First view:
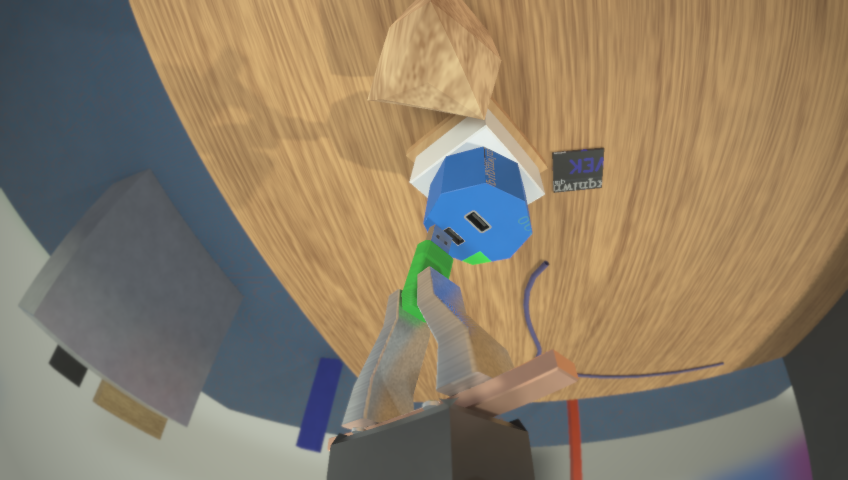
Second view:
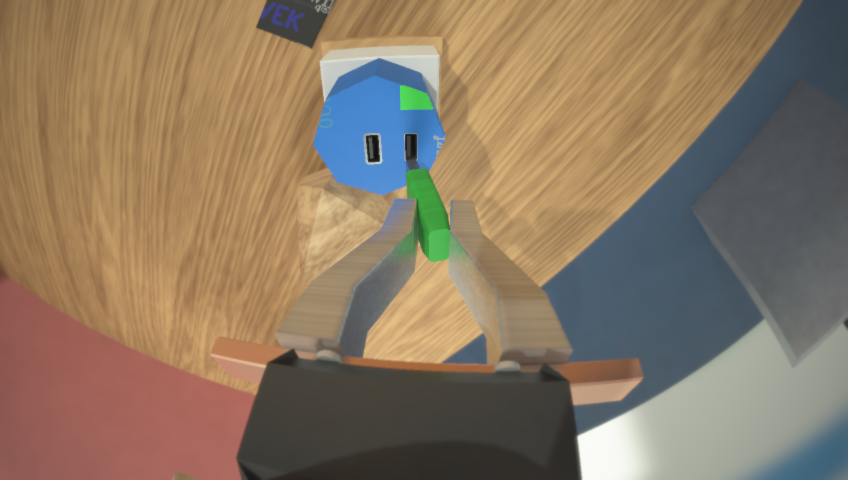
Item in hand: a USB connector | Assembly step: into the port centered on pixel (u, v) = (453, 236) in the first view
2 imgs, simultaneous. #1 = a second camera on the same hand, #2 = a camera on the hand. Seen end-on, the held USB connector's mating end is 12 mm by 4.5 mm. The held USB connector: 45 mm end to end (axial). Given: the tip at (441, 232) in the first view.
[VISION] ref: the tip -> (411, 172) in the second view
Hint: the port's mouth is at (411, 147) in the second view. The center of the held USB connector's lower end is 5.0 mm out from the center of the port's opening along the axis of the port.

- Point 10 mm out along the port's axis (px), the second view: (412, 158)
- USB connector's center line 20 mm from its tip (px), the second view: (421, 199)
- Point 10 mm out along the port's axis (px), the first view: (452, 250)
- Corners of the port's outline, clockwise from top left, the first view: (441, 231), (449, 227), (465, 241), (457, 245)
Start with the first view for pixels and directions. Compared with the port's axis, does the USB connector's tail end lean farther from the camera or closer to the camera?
Farther
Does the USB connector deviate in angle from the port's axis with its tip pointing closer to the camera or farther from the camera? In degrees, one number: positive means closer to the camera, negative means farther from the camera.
6
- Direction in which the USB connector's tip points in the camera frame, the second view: [-0.22, -0.67, 0.71]
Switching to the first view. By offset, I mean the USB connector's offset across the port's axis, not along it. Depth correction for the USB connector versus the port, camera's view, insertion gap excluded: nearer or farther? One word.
farther
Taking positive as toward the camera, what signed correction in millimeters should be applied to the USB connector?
-6 mm
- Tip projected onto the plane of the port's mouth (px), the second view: (410, 166)
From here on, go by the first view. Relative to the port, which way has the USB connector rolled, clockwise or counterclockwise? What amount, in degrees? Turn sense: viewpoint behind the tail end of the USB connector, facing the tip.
2 deg counterclockwise
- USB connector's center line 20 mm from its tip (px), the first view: (432, 265)
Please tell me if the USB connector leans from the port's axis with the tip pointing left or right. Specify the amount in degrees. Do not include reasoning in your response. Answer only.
7 deg right
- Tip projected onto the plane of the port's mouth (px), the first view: (441, 225)
